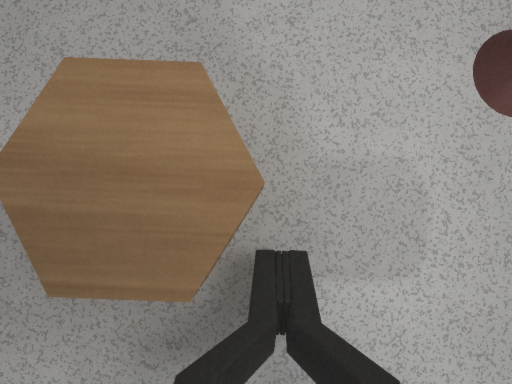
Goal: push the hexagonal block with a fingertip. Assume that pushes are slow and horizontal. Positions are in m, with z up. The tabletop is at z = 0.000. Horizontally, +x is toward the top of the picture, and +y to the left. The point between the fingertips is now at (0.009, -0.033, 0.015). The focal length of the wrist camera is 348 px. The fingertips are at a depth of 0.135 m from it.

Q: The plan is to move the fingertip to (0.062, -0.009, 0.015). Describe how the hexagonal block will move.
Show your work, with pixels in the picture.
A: The push goes from (279, 269) to (219, 132).
In the picture, it goes mostly up.
The center of mass is at (145, 182). Projected to the push's height, it's at (149, 183).
The push's line passes right of the center of mass.
Pushing up, right of the center of mass, turns it counterclockwise.
Answer: It slides, and turns counterclockwise by about 20° (seen from above).

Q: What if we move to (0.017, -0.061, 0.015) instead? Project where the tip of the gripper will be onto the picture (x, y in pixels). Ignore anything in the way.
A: (352, 248)
